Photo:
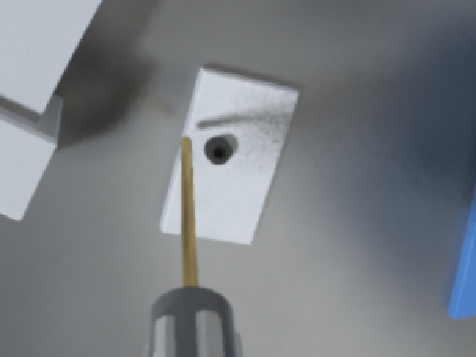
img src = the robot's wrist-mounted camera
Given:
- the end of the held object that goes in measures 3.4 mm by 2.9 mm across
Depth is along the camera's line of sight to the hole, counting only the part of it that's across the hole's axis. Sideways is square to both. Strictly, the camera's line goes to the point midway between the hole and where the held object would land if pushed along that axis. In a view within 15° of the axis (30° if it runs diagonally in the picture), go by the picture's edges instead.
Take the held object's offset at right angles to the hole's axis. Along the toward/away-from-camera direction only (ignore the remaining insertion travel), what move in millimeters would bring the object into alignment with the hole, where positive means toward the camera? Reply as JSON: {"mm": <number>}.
{"mm": -10.8}

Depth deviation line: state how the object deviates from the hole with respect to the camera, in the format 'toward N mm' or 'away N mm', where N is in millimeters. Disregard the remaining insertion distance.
toward 10.8 mm

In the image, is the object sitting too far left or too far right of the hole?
Left

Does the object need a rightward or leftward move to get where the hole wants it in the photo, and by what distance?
Rightward, 6.8 mm

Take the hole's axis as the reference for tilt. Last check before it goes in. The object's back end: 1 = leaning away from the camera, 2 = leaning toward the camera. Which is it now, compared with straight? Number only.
1

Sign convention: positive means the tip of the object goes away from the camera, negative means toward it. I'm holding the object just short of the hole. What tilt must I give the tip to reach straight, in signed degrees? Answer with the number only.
3

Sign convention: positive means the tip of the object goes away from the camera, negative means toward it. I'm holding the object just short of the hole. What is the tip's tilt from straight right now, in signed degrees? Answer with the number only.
-3

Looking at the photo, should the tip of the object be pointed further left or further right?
It should be pointed further left.

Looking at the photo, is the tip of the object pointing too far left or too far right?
It's pointing too far right.
